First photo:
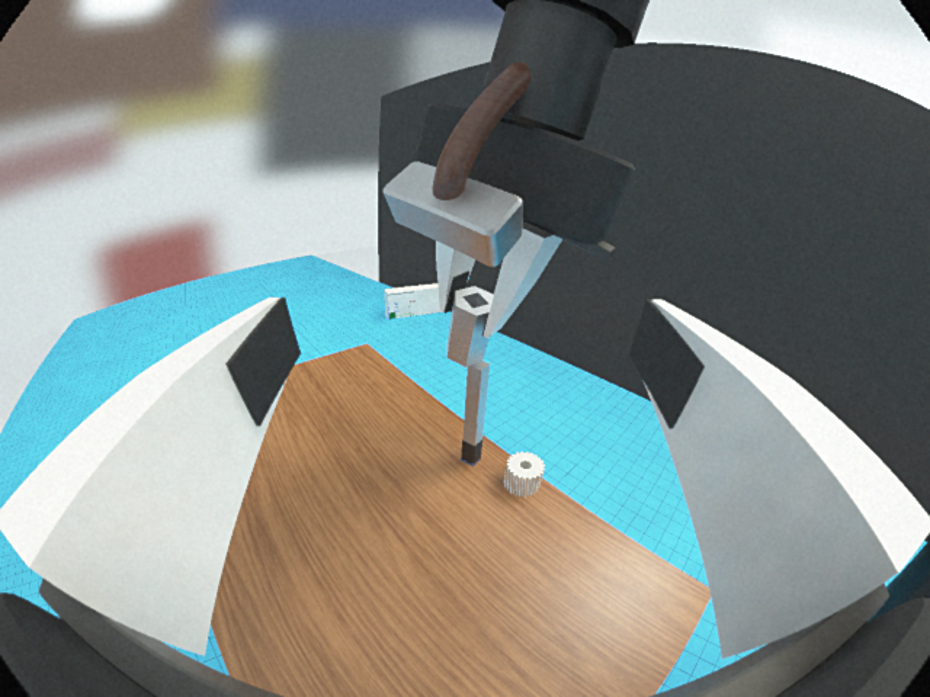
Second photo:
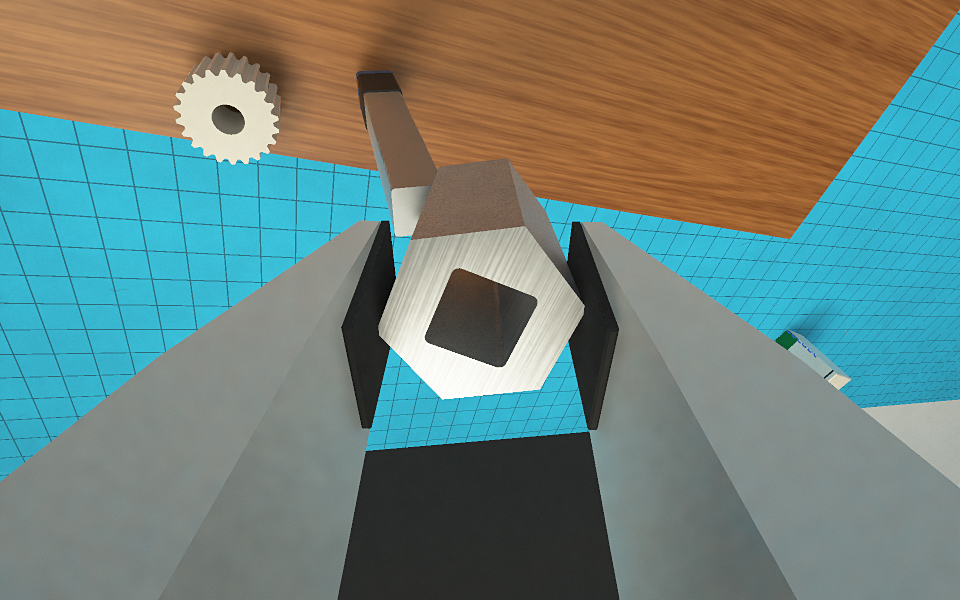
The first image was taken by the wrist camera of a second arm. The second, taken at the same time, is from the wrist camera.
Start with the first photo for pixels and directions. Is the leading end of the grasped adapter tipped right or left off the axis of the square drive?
Left
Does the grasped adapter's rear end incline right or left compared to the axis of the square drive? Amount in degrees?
6.5 degrees right
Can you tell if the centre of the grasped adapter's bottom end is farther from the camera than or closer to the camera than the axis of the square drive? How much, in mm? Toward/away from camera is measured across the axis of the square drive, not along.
8 mm farther
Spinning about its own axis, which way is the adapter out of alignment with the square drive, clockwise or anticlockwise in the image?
It's out clockwise.
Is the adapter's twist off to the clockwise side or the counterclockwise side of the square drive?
clockwise
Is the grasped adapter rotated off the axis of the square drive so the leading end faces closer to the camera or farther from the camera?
Farther
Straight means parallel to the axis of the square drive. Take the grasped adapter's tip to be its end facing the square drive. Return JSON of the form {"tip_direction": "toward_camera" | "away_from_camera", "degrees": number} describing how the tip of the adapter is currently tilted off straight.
{"tip_direction": "away_from_camera", "degrees": 19.2}
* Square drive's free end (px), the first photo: (478, 364)
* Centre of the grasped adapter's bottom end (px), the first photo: (464, 351)
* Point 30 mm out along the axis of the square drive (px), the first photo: (481, 326)
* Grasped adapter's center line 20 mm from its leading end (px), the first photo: (468, 332)
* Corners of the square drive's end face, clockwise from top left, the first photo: (466, 364), (476, 358), (490, 363), (481, 370)
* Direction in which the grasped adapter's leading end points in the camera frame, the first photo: [-0.15, 0.68, 0.71]
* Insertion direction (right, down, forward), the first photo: [-0.05, 0.89, 0.45]
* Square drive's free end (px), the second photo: (419, 211)
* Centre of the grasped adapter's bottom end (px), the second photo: (480, 219)
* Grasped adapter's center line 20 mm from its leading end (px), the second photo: (480, 248)
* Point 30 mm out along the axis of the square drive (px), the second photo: (446, 285)
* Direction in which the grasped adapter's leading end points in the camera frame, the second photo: [0.00, -0.44, 0.90]
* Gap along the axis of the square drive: 6 mm
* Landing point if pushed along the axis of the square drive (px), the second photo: (474, 208)
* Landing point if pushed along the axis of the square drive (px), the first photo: (464, 358)
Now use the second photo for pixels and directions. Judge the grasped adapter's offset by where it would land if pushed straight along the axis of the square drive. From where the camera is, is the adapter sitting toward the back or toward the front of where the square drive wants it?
back
